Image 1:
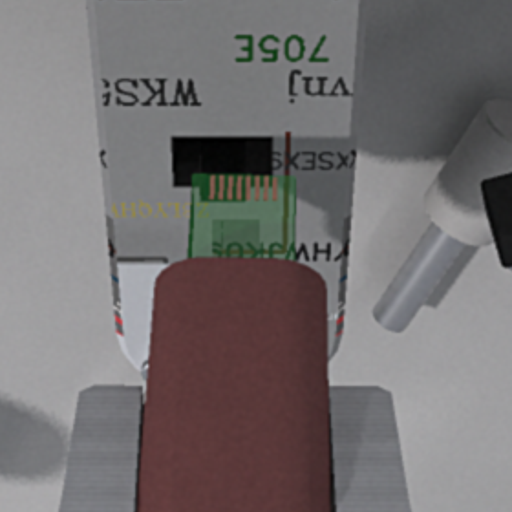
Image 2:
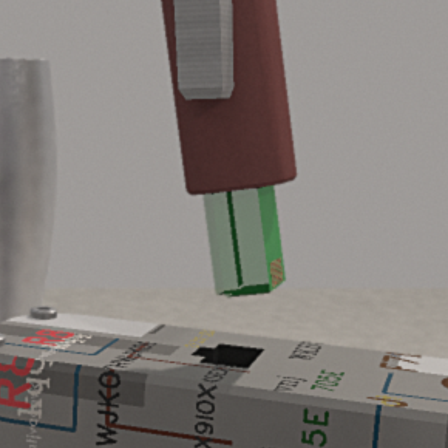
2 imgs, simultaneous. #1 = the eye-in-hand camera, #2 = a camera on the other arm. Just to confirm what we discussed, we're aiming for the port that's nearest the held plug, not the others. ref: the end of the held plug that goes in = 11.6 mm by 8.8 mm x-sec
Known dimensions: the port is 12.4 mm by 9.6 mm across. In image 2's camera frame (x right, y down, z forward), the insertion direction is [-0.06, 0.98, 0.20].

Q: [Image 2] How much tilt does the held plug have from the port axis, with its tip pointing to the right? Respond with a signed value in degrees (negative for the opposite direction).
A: 11.1
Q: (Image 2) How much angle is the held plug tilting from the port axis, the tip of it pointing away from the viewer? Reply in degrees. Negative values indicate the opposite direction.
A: -4.0
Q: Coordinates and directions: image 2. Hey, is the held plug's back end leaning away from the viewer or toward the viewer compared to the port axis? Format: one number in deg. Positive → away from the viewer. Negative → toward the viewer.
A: 4.0
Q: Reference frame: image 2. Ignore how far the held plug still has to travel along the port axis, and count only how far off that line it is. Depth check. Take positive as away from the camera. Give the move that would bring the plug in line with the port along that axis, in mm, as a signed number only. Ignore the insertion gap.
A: +3.2
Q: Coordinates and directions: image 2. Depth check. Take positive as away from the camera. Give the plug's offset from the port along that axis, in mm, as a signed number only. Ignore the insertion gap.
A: -3.2
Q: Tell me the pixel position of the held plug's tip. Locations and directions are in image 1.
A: [244, 193]
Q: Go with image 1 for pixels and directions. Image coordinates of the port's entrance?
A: [222, 162]
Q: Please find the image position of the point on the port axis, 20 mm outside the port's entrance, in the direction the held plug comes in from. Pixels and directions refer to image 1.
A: [221, 266]
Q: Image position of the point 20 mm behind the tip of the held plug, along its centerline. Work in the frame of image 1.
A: [239, 334]
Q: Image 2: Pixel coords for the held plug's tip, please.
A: [256, 289]
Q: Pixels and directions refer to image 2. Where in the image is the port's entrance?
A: [233, 355]
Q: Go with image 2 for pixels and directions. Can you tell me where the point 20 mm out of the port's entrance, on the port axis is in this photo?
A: [241, 224]
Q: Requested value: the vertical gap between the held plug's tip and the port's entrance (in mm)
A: 11.1
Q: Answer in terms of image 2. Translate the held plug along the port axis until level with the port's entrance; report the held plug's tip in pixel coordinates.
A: [251, 362]
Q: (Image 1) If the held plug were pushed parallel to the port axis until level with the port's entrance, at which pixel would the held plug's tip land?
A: [243, 138]
